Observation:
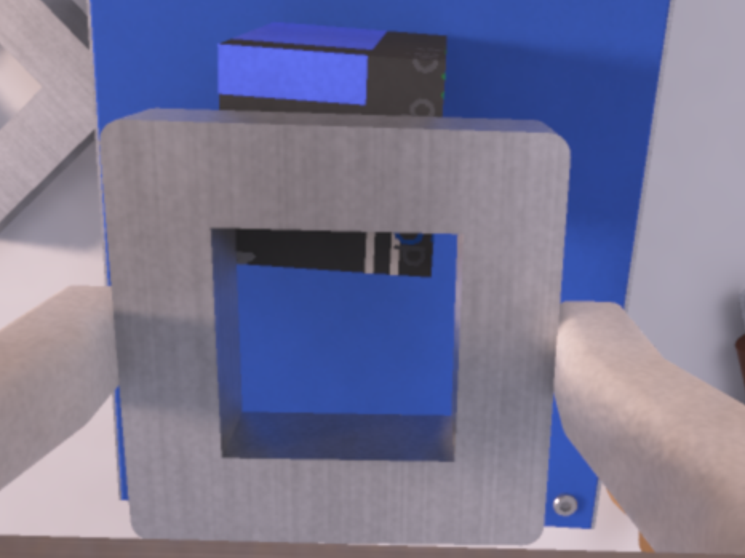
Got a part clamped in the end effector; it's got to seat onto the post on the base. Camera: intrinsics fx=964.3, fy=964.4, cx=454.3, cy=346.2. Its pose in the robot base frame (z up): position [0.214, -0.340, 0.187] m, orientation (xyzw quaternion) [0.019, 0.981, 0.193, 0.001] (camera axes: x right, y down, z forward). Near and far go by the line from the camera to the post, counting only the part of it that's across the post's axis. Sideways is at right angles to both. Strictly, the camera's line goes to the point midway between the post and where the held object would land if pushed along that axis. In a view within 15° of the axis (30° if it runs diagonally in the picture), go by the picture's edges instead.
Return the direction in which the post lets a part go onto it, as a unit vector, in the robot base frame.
[0.00, 0.00, -1.00]
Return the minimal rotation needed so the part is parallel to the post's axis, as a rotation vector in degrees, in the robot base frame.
[-3, 2, 0]
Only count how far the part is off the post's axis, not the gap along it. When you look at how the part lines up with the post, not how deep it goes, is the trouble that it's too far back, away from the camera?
Yes
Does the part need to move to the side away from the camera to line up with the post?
No
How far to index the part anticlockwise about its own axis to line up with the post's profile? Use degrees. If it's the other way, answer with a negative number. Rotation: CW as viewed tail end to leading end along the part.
-2
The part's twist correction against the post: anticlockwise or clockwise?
The twist correction is clockwise.
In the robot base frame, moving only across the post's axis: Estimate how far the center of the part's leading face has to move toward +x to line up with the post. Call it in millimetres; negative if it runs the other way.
0.9
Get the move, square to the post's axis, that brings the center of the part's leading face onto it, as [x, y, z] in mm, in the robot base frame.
[0.9, -17.8, 0.0]
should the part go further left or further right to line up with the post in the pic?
further left
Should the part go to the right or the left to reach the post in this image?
The left
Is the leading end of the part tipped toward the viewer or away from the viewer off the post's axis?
away
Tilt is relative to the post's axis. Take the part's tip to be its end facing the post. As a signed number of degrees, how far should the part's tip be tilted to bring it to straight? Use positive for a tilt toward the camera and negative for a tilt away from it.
+4°
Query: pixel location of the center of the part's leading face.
(347, 313)
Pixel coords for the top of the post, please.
(329, 166)
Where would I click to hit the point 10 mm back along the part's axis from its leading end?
(340, 339)
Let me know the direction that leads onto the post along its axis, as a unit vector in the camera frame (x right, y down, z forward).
[-0.01, -0.38, 0.93]
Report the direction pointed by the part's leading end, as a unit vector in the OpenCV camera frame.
[-0.03, -0.32, 0.95]
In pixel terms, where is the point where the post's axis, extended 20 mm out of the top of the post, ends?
(306, 207)
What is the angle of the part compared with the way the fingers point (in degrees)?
3°
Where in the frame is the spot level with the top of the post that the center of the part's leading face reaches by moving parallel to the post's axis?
(348, 307)
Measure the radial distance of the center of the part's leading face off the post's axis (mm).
17.8 mm
